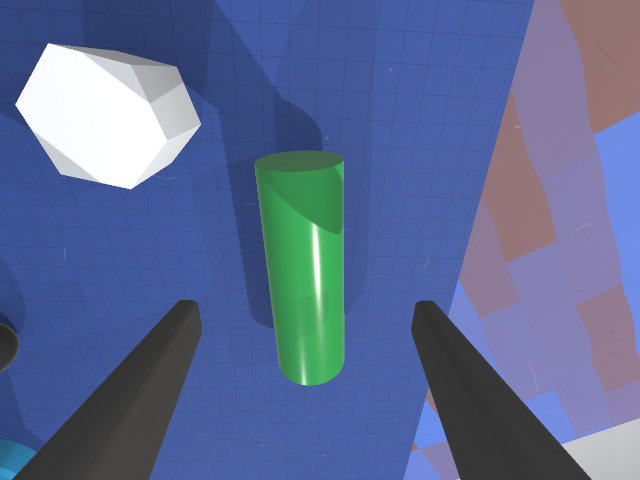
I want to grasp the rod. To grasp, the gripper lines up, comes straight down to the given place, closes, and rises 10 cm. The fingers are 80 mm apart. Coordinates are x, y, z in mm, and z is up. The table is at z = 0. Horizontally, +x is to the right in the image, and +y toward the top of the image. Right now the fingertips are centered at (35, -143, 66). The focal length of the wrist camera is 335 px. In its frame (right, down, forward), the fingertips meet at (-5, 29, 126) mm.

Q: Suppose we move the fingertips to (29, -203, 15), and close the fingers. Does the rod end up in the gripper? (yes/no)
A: yes

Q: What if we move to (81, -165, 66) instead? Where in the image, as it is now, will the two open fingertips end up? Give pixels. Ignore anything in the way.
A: (323, 356) and (517, 356)

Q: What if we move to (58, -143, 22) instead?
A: (274, 257) and (435, 258)

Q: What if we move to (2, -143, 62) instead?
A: (115, 311) and (325, 311)

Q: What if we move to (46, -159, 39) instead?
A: (247, 305) and (417, 305)

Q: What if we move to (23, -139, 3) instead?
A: (211, 233) and (360, 234)

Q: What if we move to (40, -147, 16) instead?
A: (239, 258) and (395, 259)

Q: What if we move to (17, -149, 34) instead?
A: (183, 283) and (355, 283)
